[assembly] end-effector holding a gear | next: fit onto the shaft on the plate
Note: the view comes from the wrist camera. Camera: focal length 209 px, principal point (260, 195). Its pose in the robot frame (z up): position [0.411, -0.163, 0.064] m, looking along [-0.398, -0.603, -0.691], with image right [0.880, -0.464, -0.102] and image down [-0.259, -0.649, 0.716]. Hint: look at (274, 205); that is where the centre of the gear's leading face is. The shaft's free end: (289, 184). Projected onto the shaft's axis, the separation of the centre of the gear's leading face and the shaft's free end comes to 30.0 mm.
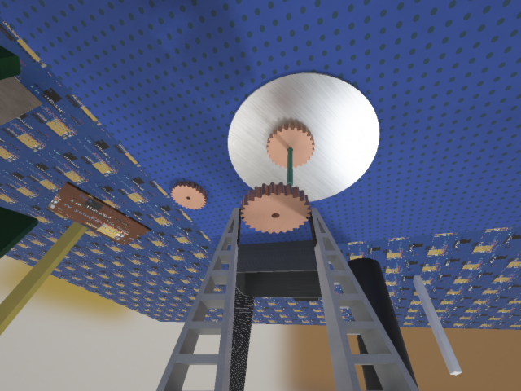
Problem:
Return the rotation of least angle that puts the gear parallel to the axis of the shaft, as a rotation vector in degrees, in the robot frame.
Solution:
[-6, -3, 0]
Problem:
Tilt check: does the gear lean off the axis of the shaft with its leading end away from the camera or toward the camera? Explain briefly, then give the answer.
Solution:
Leading end at (274, 205)
10 mm back along its center line: (275, 216)
If it were straight, that would be at (274, 216)
The difference has a component of 0.6 px away from the camera
At about 0.91 px/mm, that's 0.6 / 0.91 = 0.7 mm
Its back end leans asin(0.7 / 10) = 4° that way, so its leading end points toward the camera
Final answer: Toward
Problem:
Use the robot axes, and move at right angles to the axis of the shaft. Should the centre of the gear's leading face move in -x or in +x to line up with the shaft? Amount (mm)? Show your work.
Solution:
Move right ≈ 10.9 mm, along [0.91, -0.42, 0.00]
Move away from the camera ≈ 7.1 mm, along [-0.42, -0.91, 0.00]
x: 10.9 × 0.91 + 7.1 × -0.42 = 6.9 mm
Final answer: +x, 6.9 mm
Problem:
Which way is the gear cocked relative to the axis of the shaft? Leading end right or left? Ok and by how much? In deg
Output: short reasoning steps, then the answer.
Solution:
Leading end at (274, 205)
10 mm back along its center line: (275, 216)
If it were straight, that would be at (274, 216)
The difference has a component of 1.4 px right
At about 1.46 px/mm, that's 1.4 / 1.46 = 1.0 mm
Its back end leans asin(1.0 / 10) = 6° that way, so its leading end points left
Final answer: Left, 6°
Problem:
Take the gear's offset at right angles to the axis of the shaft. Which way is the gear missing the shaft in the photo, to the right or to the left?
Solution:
It's missing it to the left.
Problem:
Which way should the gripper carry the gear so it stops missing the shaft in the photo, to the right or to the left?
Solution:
It should carry it to the right.
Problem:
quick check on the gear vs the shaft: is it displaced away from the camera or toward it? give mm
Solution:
toward the camera, 7.1 mm
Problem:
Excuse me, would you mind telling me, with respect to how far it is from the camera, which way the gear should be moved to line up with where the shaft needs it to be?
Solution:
Farther from the camera
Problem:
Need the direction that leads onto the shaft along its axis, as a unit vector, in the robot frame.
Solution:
[0.00, 0.00, -1.00]
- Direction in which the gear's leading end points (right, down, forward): [0.00, -0.76, 0.65]
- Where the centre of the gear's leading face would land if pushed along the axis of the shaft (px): (276, 177)
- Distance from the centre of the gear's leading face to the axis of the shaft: 13.0 mm
